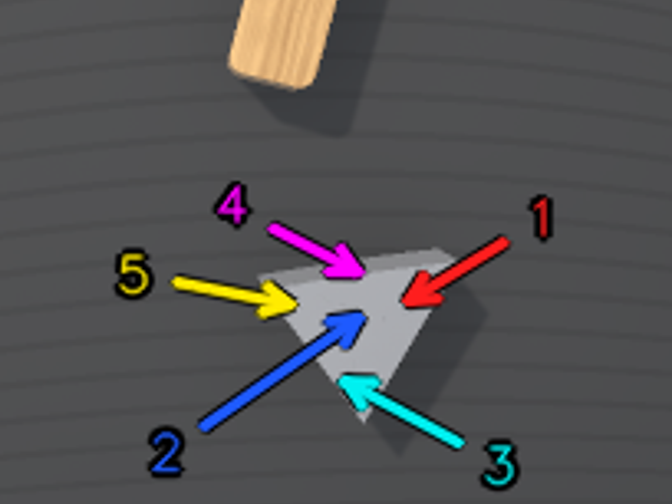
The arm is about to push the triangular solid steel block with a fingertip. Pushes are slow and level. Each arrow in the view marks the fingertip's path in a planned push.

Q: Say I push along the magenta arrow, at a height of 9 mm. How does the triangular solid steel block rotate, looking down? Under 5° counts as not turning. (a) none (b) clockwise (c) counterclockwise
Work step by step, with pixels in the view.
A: The push goes from (273, 228) to (357, 272).
In the view, it goes mostly right.
The center of mass is at (356, 315).
The push's line passes above the center of mass.
Pushing right, above the center of mass, turns it clockwise.
Answer: b
